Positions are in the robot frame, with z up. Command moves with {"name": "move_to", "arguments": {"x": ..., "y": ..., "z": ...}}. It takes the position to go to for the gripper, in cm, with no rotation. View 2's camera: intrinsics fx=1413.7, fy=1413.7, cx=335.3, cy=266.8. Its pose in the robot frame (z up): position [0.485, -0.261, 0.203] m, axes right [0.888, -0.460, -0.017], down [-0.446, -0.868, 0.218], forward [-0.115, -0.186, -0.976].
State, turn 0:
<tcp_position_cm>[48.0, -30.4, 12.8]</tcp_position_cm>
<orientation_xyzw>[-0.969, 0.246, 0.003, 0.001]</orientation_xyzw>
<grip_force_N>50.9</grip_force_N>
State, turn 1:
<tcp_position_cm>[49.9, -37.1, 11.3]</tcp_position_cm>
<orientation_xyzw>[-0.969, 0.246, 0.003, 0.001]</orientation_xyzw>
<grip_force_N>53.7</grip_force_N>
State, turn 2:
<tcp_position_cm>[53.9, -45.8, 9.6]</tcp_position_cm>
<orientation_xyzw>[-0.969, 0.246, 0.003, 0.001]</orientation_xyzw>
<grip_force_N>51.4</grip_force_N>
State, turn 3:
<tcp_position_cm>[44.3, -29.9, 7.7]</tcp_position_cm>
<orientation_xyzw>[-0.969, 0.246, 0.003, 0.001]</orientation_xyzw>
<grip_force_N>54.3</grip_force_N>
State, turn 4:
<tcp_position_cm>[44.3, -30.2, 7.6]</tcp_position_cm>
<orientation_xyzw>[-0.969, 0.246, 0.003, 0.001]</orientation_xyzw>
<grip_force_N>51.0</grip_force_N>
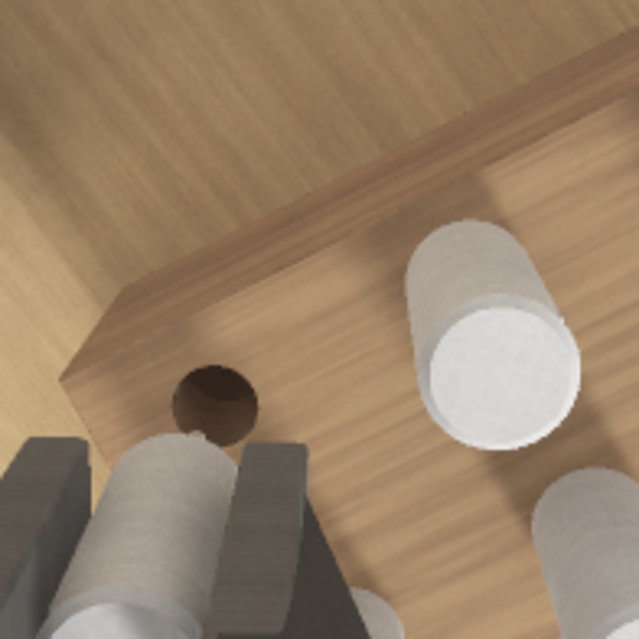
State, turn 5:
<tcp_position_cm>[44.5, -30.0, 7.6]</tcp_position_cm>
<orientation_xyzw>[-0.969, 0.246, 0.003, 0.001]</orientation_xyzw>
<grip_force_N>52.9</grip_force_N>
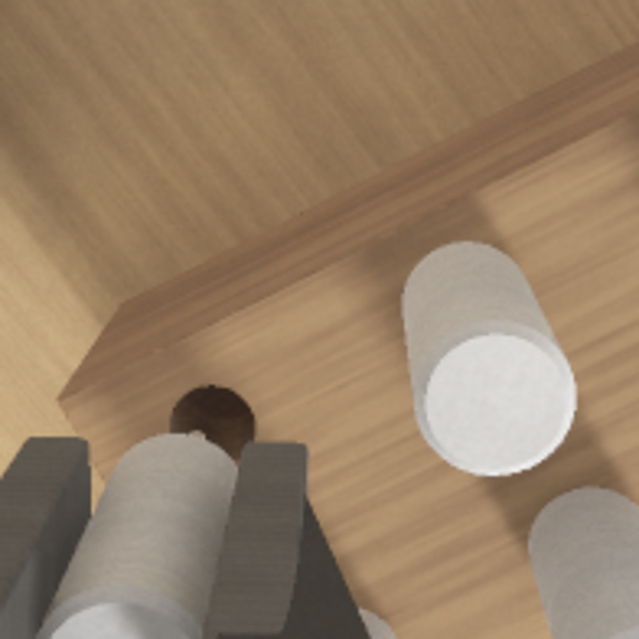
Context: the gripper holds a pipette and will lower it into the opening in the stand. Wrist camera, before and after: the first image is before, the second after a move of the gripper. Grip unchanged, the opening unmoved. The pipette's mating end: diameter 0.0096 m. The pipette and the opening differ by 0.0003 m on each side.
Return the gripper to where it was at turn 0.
{"name": "move_to", "arguments": {"x": 48.0, "y": -30.4, "z": 12.8}}
